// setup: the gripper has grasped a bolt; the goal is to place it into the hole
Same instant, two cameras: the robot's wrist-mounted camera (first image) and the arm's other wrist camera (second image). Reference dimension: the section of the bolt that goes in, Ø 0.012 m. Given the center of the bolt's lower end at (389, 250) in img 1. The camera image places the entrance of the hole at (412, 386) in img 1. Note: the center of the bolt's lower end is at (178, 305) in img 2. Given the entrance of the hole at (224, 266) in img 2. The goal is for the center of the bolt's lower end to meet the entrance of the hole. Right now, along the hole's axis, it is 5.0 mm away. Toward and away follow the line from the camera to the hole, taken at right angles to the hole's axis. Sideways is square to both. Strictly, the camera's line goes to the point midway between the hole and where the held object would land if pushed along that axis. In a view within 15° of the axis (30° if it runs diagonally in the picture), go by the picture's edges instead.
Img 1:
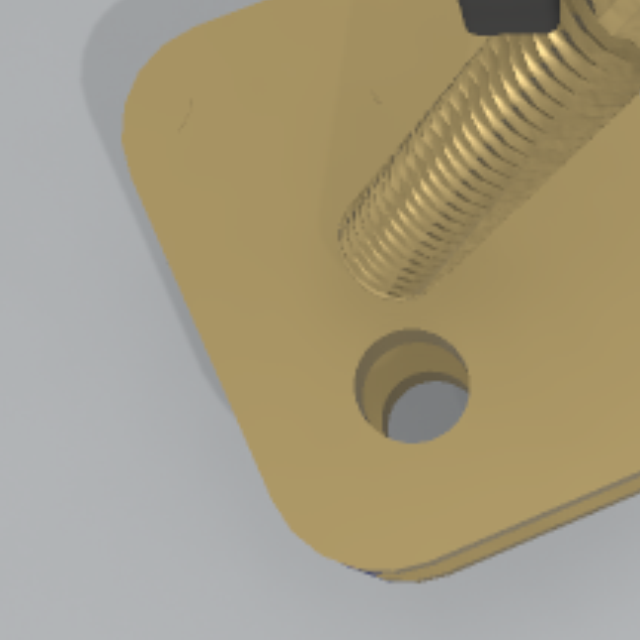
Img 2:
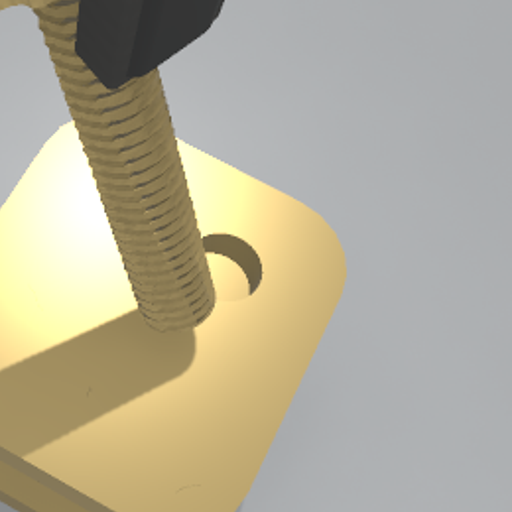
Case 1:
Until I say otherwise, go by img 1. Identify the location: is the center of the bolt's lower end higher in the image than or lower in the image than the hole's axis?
Higher

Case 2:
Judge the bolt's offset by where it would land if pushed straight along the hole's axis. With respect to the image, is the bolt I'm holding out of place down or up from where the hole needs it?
up

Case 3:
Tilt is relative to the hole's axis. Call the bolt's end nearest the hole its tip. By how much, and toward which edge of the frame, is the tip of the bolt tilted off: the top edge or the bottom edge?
8° toward the bottom edge

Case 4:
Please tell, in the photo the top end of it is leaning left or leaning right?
right

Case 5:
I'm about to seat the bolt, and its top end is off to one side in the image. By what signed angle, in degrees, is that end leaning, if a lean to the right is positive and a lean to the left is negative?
27°
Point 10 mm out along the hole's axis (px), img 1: (402, 368)
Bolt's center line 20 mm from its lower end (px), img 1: (464, 169)
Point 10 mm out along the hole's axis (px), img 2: (243, 236)
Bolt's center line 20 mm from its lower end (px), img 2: (150, 212)
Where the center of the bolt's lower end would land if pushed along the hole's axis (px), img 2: (170, 318)
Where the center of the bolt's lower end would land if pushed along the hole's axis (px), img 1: (394, 263)

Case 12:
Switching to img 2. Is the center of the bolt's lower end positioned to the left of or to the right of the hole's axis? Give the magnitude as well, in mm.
Left, 3.2 mm

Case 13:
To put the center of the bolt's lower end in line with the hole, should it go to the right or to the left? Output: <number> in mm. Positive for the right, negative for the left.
3.2
